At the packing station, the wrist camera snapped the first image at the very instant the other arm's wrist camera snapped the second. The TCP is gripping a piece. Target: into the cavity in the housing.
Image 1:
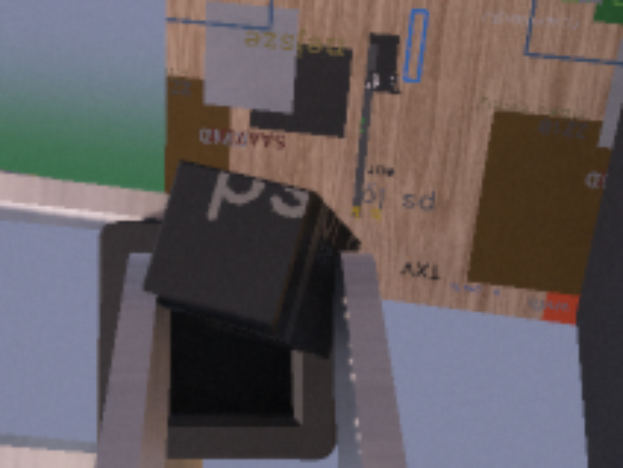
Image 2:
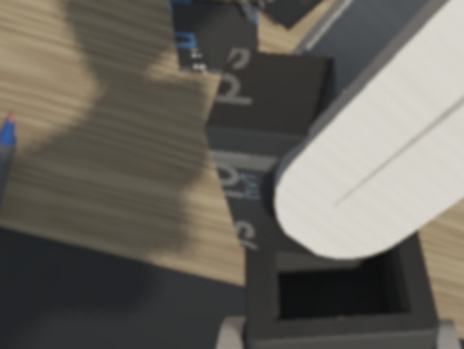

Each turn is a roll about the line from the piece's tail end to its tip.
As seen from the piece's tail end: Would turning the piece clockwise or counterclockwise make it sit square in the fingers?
counterclockwise

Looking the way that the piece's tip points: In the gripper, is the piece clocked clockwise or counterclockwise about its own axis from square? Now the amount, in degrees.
17° clockwise

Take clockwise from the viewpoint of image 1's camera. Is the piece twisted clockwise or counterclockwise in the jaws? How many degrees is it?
17° clockwise

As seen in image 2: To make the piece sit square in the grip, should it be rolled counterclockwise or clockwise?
counterclockwise
